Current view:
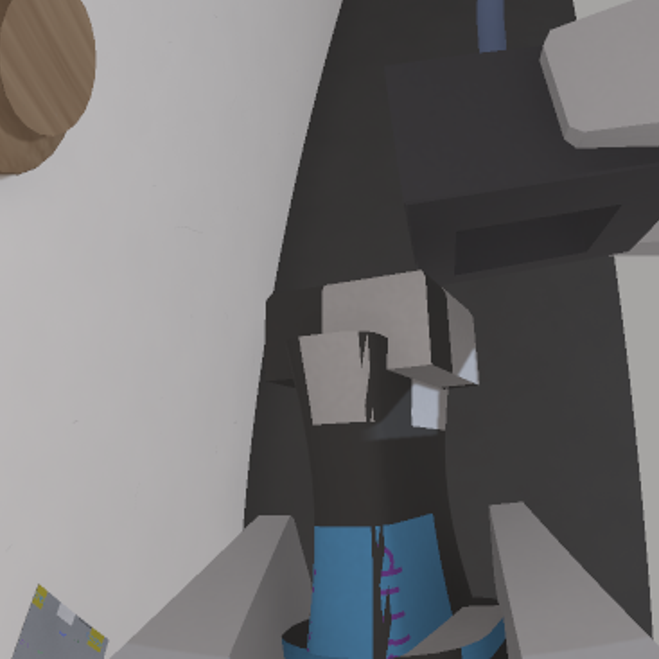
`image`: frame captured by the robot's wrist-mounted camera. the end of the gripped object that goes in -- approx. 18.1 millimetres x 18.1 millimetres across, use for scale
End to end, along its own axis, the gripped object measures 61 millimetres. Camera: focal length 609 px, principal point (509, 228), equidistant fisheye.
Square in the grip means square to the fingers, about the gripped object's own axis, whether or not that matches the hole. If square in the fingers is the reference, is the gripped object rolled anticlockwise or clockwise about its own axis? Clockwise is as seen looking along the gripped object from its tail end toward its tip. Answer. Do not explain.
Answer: Anticlockwise

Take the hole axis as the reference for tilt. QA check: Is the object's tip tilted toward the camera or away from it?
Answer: The tip is tilted 4.1° away from the camera.

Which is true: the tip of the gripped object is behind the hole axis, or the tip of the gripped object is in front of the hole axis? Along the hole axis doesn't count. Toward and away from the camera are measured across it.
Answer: In front

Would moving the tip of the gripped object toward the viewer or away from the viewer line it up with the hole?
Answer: Away

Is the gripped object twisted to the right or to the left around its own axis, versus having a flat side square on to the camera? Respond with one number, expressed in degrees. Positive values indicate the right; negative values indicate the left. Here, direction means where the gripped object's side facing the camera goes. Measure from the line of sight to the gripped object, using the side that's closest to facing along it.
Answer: -22.8

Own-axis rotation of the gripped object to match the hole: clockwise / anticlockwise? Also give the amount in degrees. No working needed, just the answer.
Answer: Clockwise, 16.4°

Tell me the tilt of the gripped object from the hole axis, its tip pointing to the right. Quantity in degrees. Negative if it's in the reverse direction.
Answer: 5.9

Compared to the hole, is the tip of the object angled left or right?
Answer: Right.

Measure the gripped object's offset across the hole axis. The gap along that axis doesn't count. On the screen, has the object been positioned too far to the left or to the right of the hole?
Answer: It has been positioned too far to the left.

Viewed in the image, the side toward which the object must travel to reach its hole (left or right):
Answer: Right

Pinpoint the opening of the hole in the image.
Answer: (530, 243)

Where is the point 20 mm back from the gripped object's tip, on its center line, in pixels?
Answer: (386, 480)

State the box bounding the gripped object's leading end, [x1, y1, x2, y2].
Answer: [271, 269, 467, 327]

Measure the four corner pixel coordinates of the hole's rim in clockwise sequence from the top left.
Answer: (456, 231), (622, 204), (586, 252), (454, 275)

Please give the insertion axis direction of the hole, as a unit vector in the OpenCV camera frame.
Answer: [-0.20, -0.93, 0.30]

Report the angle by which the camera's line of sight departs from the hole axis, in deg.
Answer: 74.5°

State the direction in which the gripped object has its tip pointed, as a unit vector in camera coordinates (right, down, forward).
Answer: [-0.10, -0.92, 0.37]

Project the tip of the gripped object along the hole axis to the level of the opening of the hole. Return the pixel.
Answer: (367, 248)

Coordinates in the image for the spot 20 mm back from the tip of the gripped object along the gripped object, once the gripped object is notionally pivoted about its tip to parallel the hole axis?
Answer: (407, 478)
